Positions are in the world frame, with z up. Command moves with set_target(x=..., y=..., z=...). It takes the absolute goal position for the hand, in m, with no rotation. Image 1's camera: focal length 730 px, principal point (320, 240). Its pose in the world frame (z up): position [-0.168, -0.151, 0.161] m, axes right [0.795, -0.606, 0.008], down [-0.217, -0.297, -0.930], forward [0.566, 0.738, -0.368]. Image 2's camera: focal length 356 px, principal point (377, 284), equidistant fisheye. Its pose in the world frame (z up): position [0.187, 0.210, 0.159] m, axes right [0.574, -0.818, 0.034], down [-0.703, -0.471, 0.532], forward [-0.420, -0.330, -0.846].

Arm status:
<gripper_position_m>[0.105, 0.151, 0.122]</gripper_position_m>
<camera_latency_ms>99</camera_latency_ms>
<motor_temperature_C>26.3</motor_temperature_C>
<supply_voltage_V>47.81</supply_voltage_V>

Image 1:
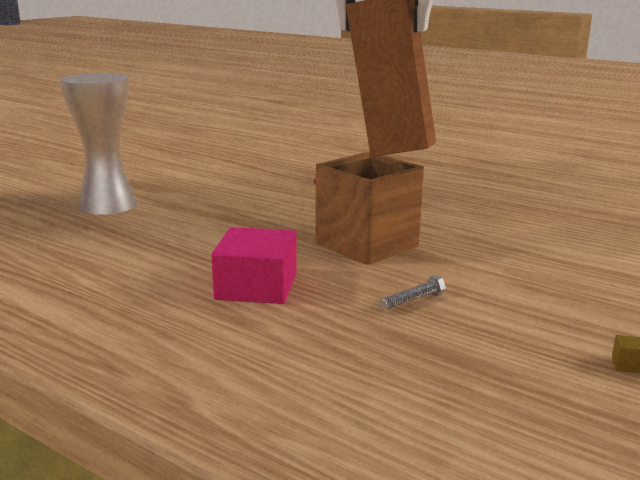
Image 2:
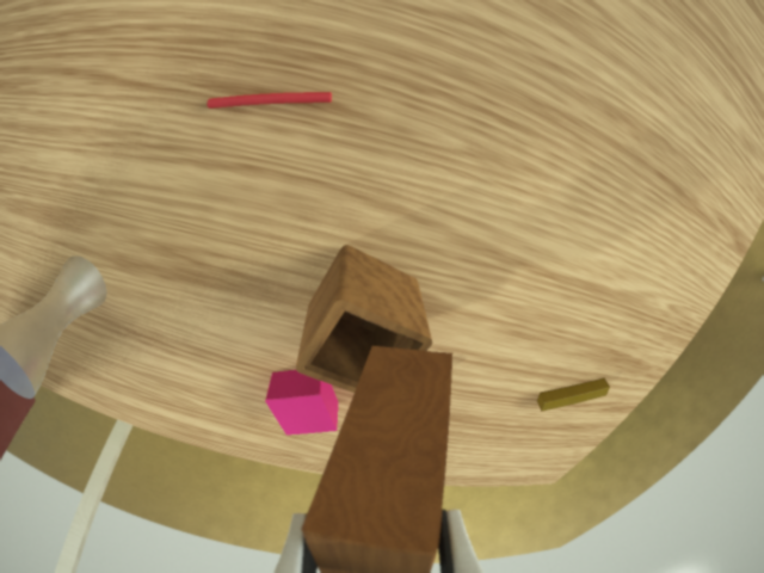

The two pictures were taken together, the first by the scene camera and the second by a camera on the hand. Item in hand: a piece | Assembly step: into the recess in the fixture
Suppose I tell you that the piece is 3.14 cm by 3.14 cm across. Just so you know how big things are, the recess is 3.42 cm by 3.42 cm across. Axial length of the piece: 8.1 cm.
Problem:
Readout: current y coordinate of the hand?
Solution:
0.151
